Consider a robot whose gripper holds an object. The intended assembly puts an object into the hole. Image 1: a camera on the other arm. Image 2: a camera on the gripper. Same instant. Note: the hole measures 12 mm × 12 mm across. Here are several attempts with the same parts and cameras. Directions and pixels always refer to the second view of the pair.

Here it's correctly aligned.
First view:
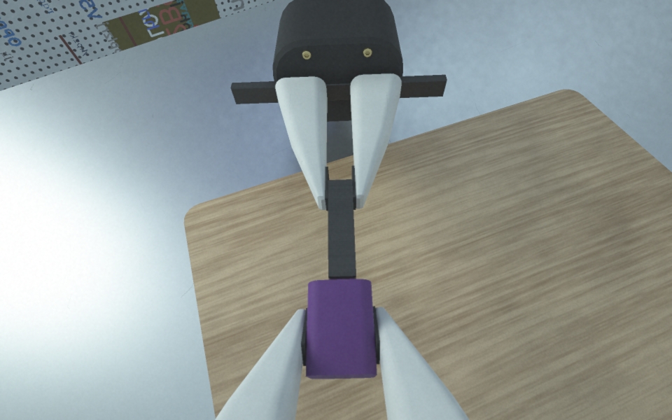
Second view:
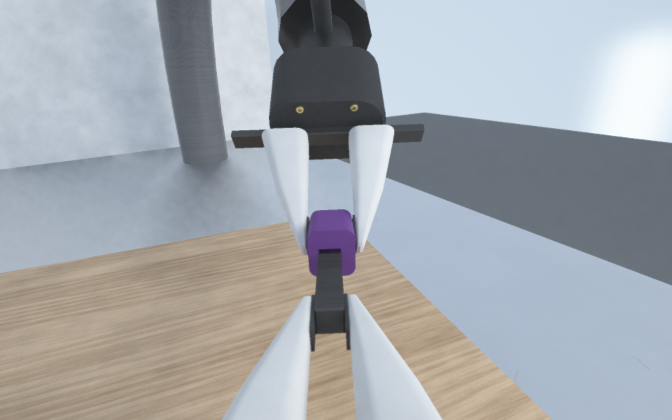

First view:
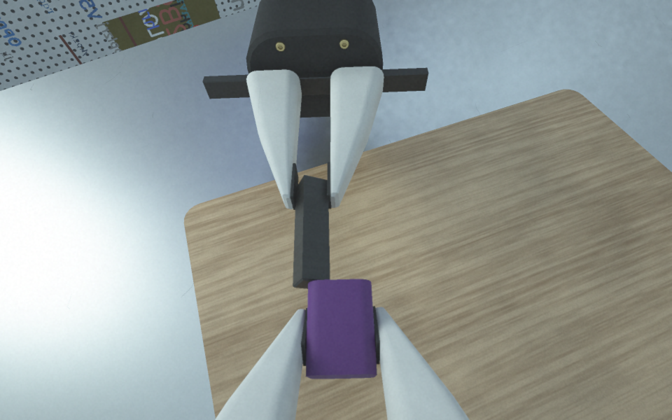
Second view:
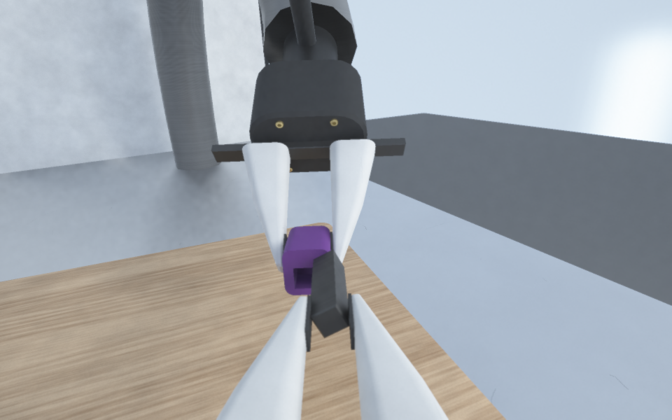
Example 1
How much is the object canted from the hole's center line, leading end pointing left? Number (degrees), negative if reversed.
1

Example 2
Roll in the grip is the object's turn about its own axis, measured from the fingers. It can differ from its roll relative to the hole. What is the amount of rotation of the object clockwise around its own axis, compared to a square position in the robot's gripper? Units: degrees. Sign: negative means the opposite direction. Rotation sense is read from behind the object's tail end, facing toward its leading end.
-26

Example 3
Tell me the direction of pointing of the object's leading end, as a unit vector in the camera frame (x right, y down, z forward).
[-0.04, -0.34, 0.94]

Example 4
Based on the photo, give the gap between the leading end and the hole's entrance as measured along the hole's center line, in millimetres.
0 mm

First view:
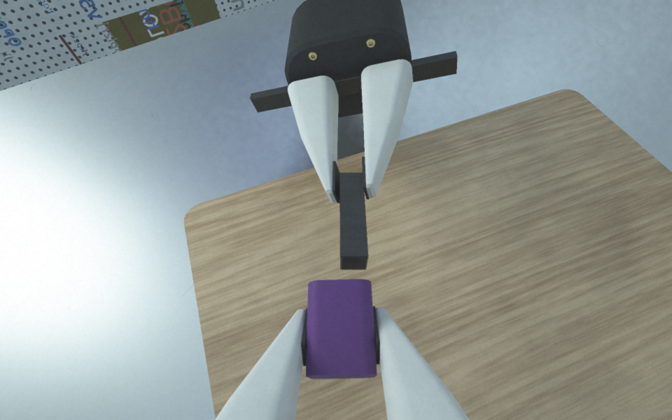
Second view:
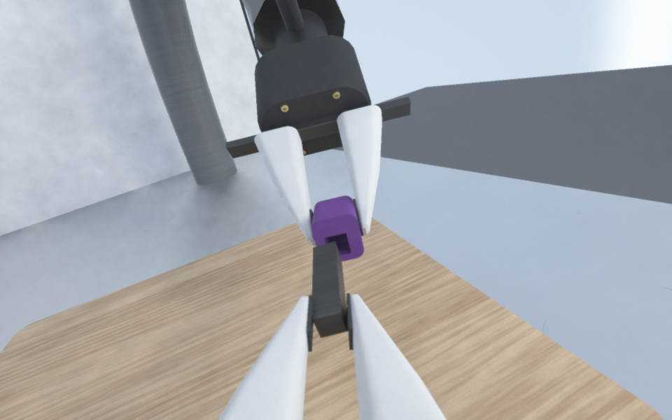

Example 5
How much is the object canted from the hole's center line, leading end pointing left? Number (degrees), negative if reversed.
1

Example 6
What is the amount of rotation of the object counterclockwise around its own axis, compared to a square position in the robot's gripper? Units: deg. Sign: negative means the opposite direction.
14

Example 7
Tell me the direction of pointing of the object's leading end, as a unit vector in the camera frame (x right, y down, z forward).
[-0.06, -0.47, 0.88]

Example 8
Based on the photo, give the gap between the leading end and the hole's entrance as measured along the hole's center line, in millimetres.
11 mm

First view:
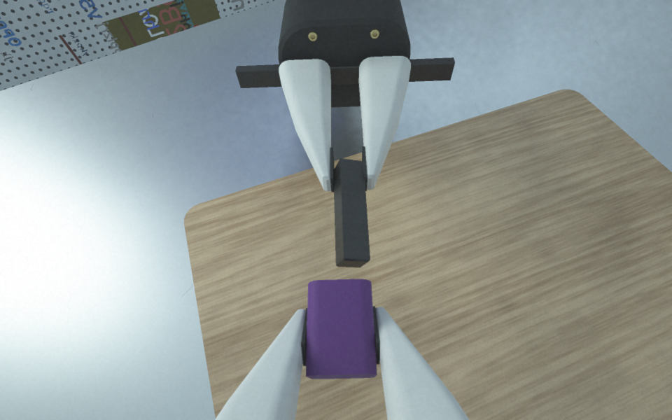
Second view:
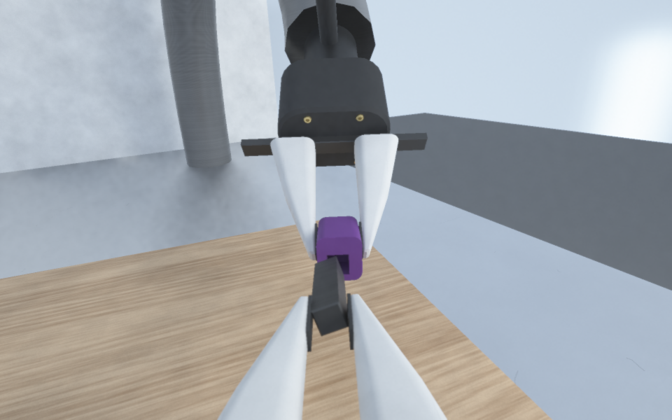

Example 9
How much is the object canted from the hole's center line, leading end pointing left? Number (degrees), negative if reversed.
0

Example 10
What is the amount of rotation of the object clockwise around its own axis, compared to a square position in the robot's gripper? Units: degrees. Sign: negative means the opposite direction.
-18

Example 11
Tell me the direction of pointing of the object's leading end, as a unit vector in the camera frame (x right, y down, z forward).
[-0.03, -0.24, 0.97]

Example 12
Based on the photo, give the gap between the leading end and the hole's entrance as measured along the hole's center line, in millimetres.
10 mm

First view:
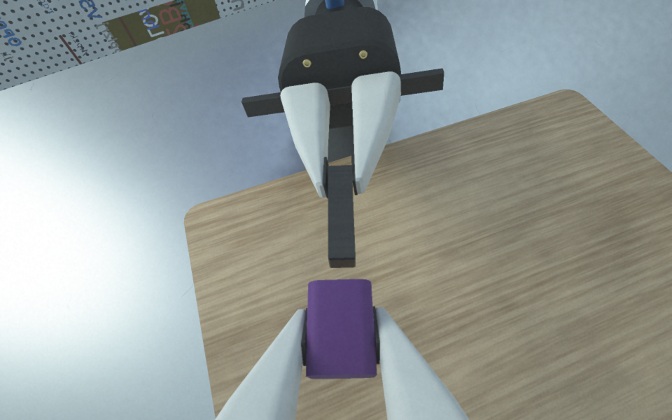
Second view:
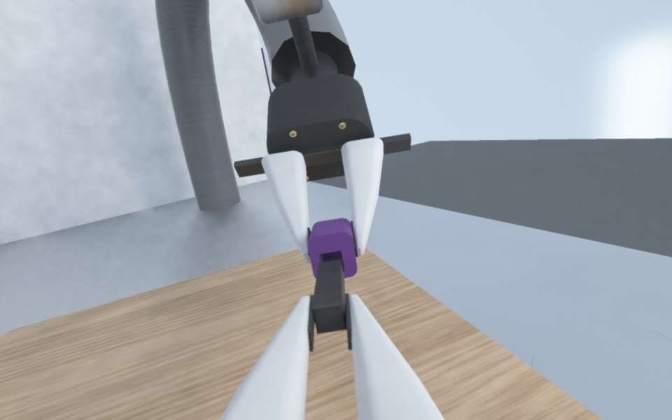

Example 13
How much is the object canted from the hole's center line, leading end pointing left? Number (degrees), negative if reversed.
0

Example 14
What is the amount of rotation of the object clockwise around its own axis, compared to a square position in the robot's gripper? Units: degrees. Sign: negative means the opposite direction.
-7

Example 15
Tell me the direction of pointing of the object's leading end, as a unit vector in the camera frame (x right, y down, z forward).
[-0.01, -0.22, 0.98]

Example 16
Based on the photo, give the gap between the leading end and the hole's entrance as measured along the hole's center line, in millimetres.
12 mm

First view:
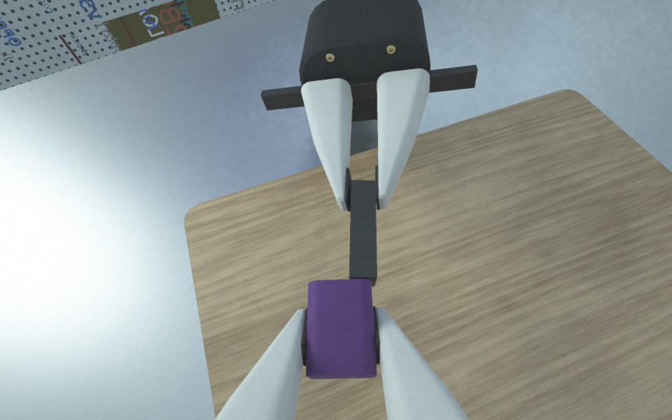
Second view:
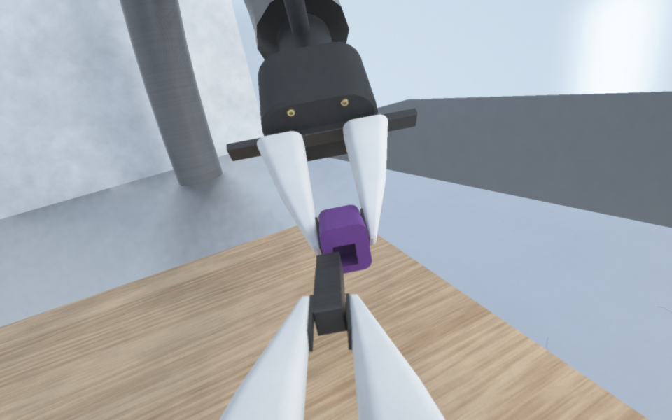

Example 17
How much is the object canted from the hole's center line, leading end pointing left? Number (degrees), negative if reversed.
-3

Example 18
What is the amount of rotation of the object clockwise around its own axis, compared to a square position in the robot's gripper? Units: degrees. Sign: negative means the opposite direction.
-9

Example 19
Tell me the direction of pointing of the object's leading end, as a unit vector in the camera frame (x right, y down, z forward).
[-0.03, -0.33, 0.94]

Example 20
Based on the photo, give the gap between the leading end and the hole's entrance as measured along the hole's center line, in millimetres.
3 mm
